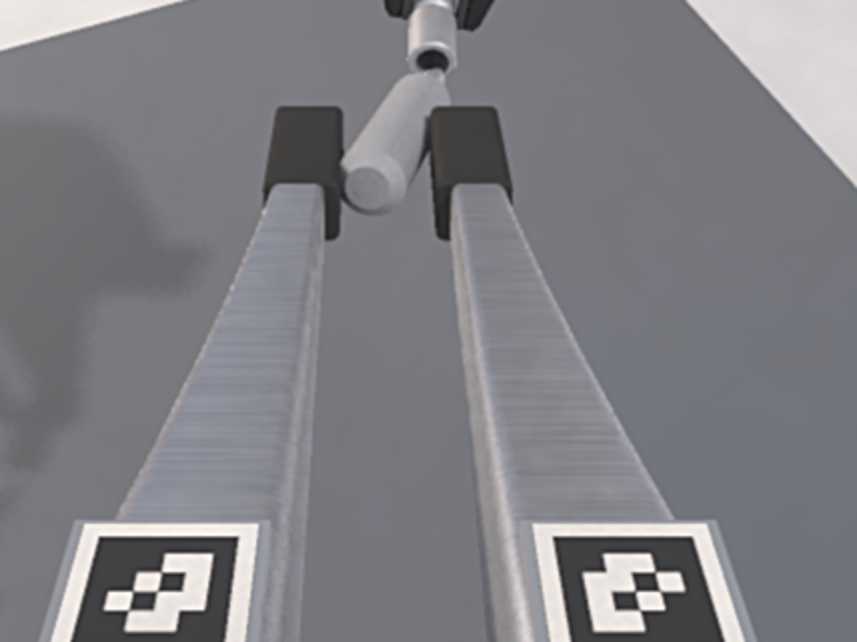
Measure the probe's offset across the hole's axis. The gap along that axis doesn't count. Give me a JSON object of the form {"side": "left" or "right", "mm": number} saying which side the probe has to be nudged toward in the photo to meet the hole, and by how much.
{"side": "left", "mm": 1.5}
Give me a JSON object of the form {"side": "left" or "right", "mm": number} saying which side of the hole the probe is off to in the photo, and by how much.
{"side": "right", "mm": 1.5}
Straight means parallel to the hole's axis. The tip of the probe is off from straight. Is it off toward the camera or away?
away
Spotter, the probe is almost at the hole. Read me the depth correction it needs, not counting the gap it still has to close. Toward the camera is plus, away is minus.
-1.4 mm
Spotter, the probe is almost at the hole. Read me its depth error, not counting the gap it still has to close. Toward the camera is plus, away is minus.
+1.4 mm
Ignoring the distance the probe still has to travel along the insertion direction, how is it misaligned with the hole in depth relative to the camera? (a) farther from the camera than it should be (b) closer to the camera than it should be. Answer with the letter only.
b
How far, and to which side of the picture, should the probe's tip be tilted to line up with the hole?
10° to the left
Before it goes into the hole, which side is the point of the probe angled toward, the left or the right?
It's angled toward the right.
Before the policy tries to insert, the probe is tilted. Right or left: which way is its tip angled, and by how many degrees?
Right, 10 degrees
